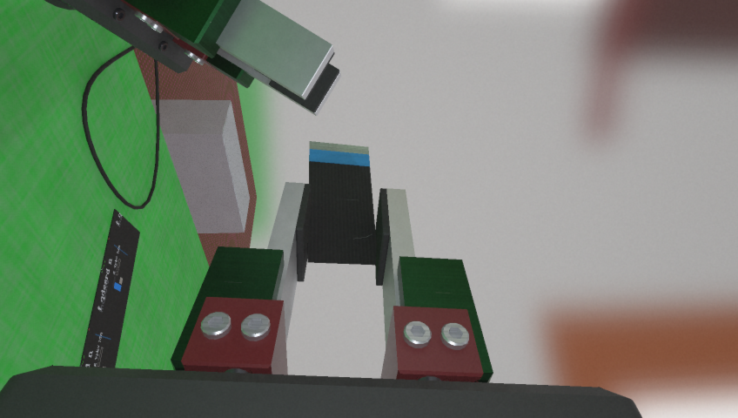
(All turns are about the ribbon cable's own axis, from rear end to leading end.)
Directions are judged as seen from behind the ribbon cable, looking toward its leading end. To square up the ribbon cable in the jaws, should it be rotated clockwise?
no

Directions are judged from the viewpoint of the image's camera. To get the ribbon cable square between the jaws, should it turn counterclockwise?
yes

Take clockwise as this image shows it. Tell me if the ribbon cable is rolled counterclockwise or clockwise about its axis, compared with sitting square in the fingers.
clockwise

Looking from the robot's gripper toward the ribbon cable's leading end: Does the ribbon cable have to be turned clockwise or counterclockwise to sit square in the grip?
counterclockwise
